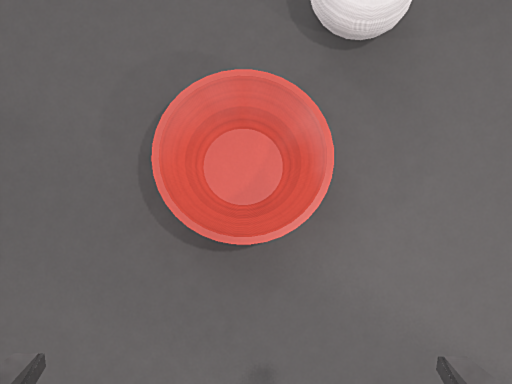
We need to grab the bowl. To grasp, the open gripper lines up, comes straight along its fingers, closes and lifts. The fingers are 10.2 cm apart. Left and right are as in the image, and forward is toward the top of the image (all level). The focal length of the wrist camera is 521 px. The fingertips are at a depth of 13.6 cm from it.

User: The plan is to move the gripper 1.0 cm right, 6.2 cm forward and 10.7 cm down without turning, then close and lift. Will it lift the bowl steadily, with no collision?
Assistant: No
